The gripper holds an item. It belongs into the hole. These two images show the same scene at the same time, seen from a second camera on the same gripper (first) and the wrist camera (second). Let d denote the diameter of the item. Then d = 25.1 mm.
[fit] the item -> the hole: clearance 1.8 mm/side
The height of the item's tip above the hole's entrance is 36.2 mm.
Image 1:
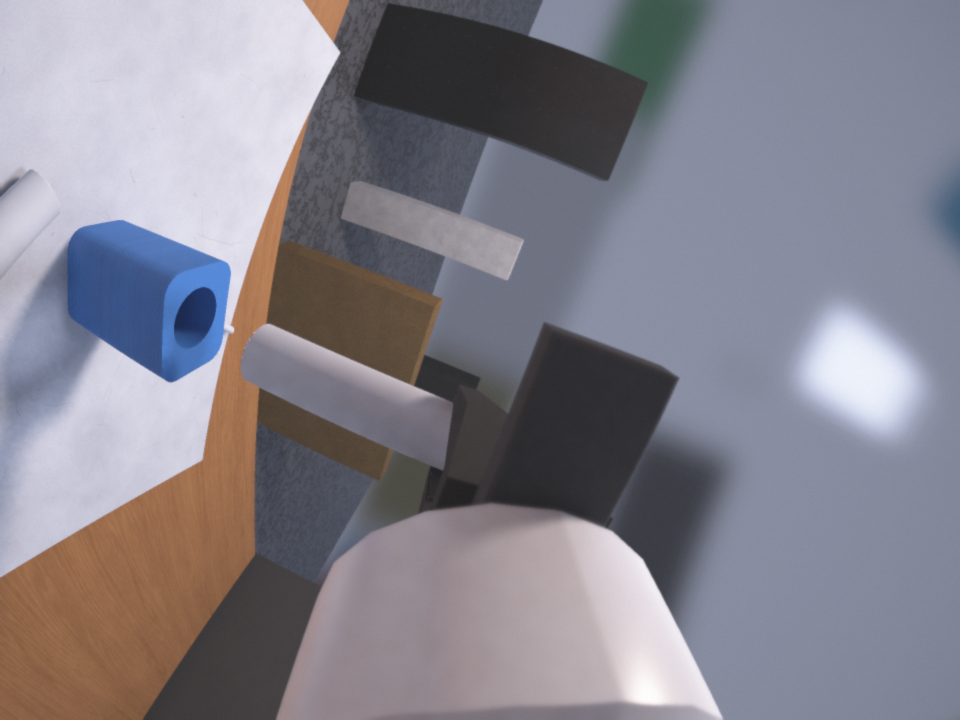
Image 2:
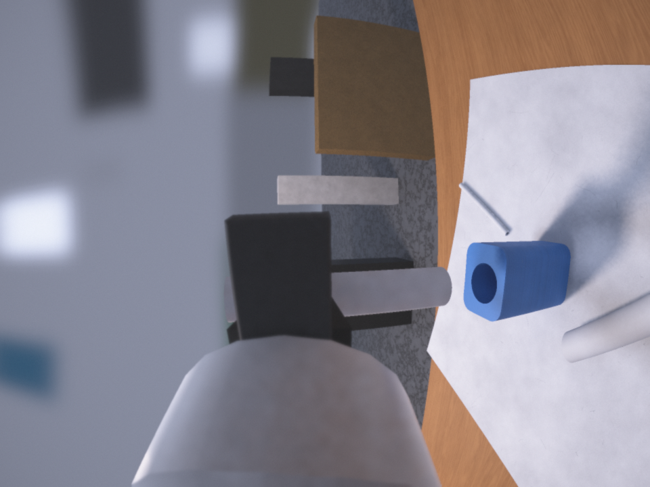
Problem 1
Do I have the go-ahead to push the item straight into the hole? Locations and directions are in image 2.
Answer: Yes. It's lined up and straight, so guide it straight in.
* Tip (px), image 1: [257, 351]
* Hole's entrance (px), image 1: [195, 318]
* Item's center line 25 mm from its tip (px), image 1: [307, 375]
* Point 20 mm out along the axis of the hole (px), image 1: [228, 334]
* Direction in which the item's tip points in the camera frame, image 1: [-0.93, -0.38, 0.01]
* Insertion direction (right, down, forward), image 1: [-0.93, -0.38, 0.01]
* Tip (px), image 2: [442, 286]
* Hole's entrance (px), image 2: [483, 283]
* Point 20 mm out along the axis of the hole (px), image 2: [461, 286]
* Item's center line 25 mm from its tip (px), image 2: [407, 289]
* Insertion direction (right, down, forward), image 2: [0.98, -0.03, 0.17]
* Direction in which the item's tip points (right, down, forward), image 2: [0.98, -0.03, 0.17]
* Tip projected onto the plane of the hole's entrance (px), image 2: [484, 281]
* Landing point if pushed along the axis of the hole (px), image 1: [195, 321]
